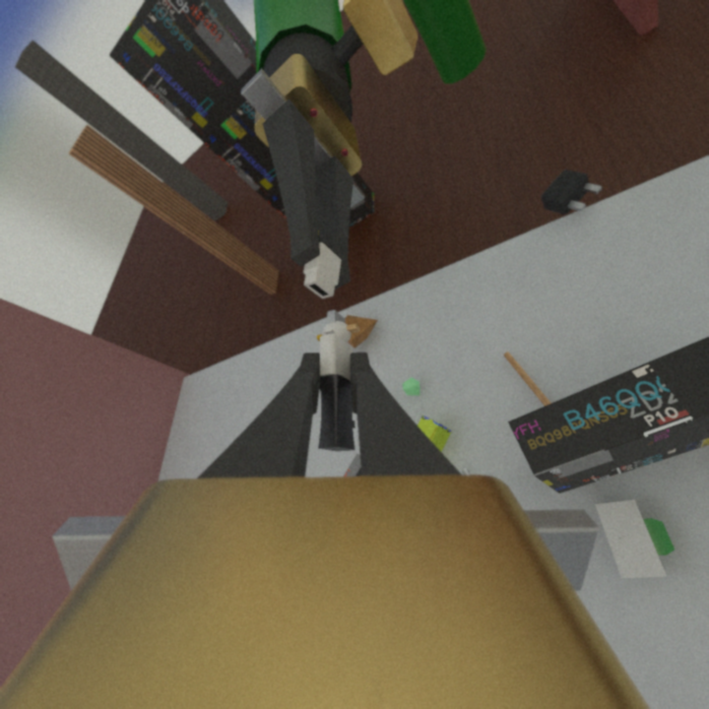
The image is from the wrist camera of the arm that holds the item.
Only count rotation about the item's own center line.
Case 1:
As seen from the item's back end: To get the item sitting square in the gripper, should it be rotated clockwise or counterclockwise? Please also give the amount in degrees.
clockwise, 27°
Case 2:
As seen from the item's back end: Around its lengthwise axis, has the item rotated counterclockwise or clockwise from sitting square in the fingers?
counterclockwise
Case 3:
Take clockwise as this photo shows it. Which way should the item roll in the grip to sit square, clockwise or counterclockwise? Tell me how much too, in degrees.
clockwise, 27°
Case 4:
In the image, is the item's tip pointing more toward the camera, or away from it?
away
